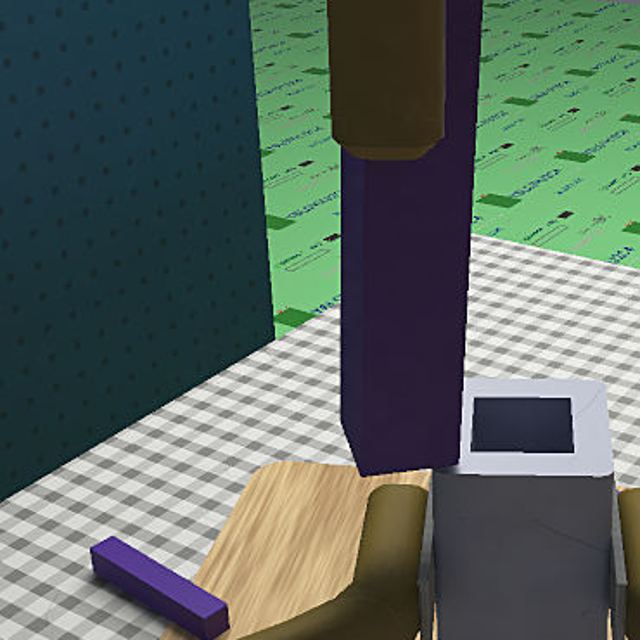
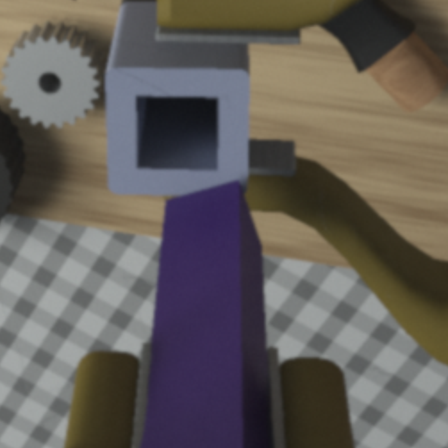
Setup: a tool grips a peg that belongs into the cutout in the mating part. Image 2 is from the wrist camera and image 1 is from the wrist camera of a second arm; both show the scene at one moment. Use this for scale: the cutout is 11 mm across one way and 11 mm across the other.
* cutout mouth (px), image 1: (522, 424)
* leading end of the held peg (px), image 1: (398, 444)
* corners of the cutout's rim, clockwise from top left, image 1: (473, 396), (571, 397), (574, 453), (470, 452)
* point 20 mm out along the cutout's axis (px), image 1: (522, 259)
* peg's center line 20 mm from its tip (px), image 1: (402, 277)
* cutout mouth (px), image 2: (177, 133)
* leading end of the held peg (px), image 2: (213, 222)
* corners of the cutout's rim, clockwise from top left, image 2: (135, 95), (218, 97), (217, 170), (136, 168)
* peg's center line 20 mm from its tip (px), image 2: (212, 294)
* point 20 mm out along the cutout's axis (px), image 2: (170, 206)
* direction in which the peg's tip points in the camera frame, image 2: [0.11, -0.36, 0.93]
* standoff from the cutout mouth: 0.5 mm
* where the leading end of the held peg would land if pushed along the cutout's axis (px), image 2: (214, 220)
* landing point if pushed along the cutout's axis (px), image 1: (398, 448)

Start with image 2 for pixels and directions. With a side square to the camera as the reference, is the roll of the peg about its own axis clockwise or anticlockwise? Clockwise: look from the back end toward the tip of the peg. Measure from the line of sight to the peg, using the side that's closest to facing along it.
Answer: anticlockwise

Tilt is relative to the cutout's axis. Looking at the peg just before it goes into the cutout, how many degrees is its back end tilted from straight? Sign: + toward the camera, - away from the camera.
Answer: +4°

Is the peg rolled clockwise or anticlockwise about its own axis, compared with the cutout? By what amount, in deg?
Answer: 19° anticlockwise

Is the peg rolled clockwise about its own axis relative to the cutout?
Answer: no

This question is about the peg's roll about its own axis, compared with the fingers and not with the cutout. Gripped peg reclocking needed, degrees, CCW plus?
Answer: -19°

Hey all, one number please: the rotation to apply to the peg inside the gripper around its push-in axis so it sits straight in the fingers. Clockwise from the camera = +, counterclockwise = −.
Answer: 19°

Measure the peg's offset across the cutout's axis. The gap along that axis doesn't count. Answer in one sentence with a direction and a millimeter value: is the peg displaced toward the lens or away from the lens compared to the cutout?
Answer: It is displaced 12.9 mm away from the lens.

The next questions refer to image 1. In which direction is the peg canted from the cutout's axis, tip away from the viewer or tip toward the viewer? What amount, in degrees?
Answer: 0°
